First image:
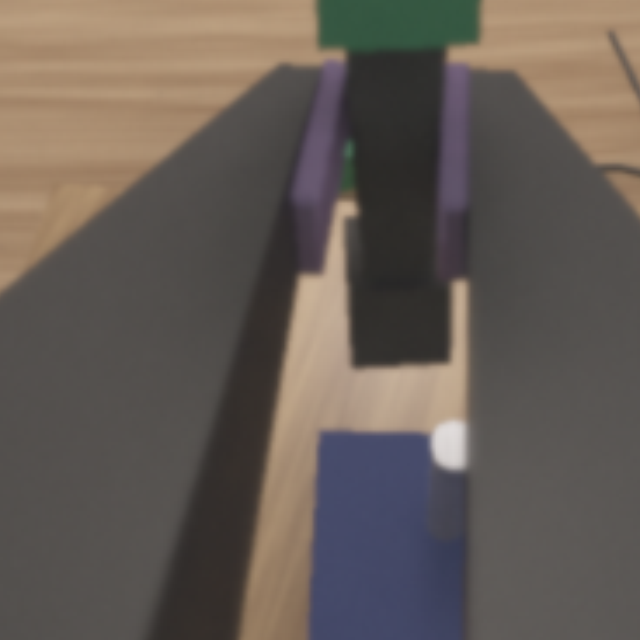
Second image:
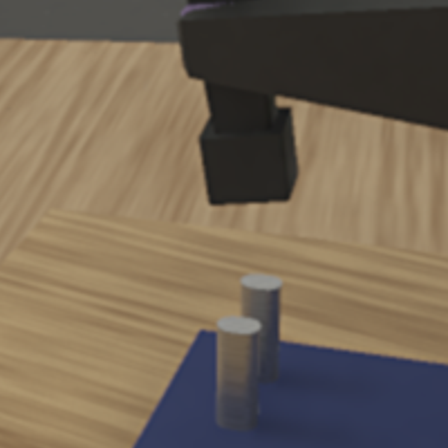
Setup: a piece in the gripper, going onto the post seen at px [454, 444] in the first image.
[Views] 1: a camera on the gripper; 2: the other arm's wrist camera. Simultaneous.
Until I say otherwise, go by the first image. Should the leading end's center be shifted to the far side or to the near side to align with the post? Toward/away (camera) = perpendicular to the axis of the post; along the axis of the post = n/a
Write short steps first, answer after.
The first image: leading end at (397, 328), post at (454, 444)
The second image: leading end at (254, 189), post at (238, 324)
Let g be the gap along the axis, d the offset away from the first image's camera, and s the offset to the right in the first image
s ≈ -8.1 mm
In the first image it looks 12.0 mm out along the axis: 0.55 g + 0.83 d + 0.04 s = 12.0
In the second image it looks 21.3 mm out along the axis: 0.86 g + 0.17 d + 0.47 s = 21.3
Solving: g = 30.2 mm, d = -5.2 mm
=> Far side
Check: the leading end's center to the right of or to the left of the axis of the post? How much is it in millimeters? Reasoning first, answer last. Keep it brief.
Leading end at (397, 328), post at (454, 444)
Gap along the axis ≈ 30.0 mm
Pushed straight on, it lands at (390, 470)
Its miss has a component of 62.3 px left
Scale that way ≈ 7.71 px/mm
Offset = 62.3 / 7.71 = 8.1 mm
=> 8.1 mm left
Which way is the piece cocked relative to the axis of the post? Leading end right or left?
Right
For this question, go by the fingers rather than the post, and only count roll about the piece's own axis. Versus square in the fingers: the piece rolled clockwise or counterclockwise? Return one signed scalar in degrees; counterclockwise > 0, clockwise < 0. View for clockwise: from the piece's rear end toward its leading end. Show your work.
Across its leading end, its midline runs from (347, 331) to (446, 325)
Square in the fingers, that would run from (348, 326) to (447, 330)
So it's rolled about 7° counterclockwise
=> +7
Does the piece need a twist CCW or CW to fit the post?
It needs a 4° twist CW.
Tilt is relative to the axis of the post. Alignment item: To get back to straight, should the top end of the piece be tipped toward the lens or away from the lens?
The top end should be tipped 7° toward the lens.
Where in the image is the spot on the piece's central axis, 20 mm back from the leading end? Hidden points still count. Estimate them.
(394, 182)
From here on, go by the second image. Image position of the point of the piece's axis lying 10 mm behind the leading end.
(246, 130)
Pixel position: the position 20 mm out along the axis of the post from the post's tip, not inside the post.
(240, 221)
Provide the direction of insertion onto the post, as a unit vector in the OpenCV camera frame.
[0.04, 0.85, 0.53]
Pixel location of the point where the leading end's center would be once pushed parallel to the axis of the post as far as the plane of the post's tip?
(250, 352)
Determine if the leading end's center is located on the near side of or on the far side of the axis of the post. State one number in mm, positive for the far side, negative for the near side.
-9.3
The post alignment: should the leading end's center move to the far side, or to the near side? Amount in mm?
9.3 mm to the far side
